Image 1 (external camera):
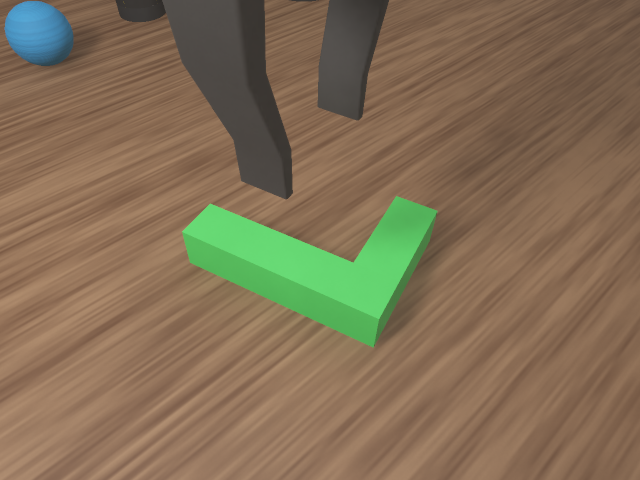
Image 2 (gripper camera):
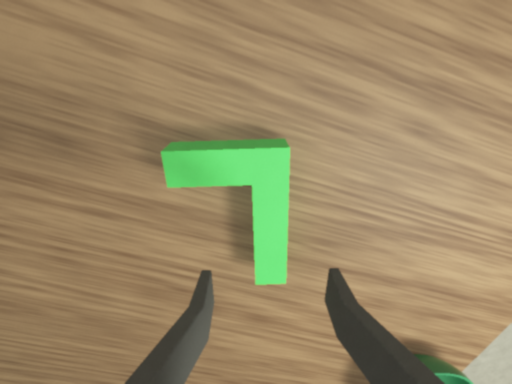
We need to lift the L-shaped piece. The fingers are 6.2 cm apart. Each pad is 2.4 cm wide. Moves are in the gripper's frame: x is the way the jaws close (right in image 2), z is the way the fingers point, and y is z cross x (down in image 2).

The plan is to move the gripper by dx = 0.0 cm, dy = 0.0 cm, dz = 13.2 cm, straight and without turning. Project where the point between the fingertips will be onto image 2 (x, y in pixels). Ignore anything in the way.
(260, 188)

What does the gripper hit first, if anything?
The table
